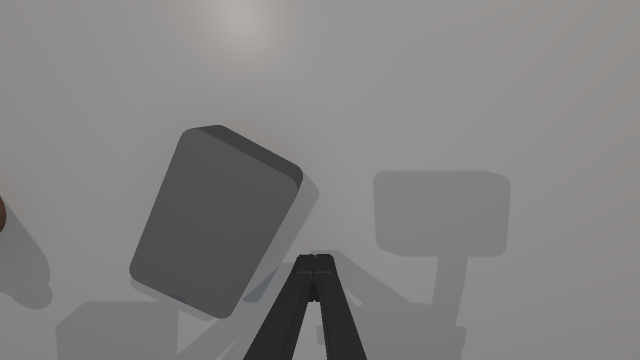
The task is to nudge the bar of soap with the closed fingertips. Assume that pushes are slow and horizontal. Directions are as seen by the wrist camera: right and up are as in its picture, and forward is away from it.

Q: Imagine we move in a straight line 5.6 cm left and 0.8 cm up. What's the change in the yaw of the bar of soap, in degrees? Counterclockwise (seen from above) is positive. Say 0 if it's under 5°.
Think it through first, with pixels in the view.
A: The push goes from (315, 267) to (218, 253).
In the view, it goes mostly left.
The center of mass is at (219, 222).
The push's line passes below the center of mass.
Pushing left, below the center of mass, turns it clockwise.
Answer: -31
